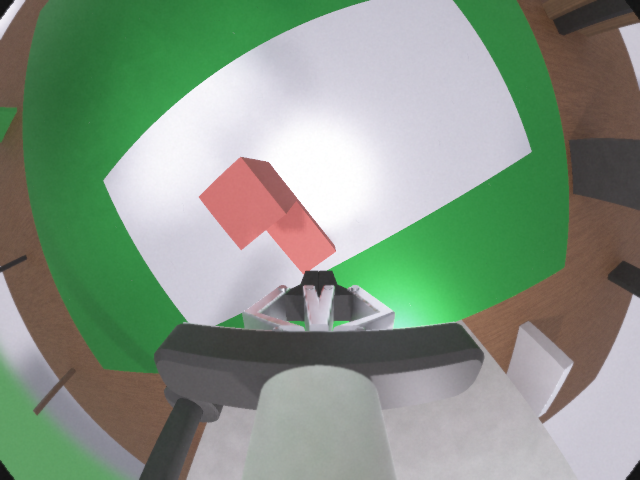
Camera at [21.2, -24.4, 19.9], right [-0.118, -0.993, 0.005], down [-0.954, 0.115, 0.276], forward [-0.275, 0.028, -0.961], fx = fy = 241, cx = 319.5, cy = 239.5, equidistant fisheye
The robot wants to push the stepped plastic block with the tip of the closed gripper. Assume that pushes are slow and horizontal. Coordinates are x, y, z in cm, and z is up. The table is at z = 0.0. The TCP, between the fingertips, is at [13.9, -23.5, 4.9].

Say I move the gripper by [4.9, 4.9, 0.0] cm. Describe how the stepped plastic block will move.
It slides, and turns clockwise by about 35° (seen from above).

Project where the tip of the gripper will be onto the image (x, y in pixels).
[235, 221]

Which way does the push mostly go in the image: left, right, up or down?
left

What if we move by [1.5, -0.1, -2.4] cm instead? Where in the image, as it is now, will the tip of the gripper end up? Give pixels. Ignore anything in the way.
[318, 250]
